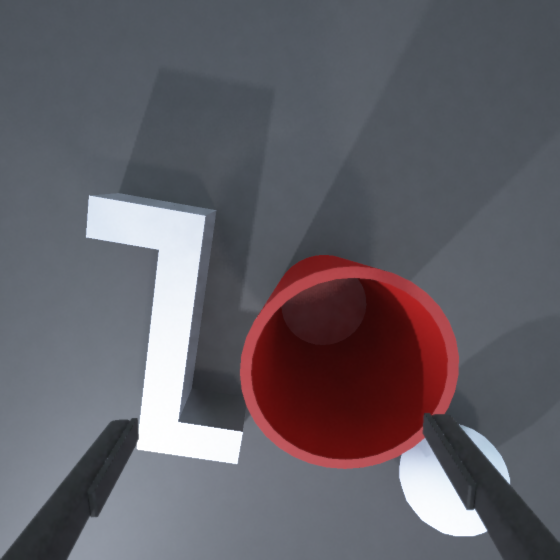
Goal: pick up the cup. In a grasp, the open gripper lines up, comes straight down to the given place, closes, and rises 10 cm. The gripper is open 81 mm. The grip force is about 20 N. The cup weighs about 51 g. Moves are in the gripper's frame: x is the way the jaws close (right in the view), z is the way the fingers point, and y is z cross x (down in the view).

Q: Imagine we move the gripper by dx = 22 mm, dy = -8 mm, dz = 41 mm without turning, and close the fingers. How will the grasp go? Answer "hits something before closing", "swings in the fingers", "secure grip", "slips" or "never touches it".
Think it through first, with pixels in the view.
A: Open fingertips: (229, 344) and (445, 340)
Their height above the table: 54 mm
Way in: clear.
The fingers overlap it by 25 mm from their tips.
Width at the pads: 69 mm
Once gripped, the pads press on it head-on.
Weight: about 51 g
Center of mass: (332, 328), 2 mm horizontally from the middle of where it's gripped
The pads can hold that.
Answer: secure grip
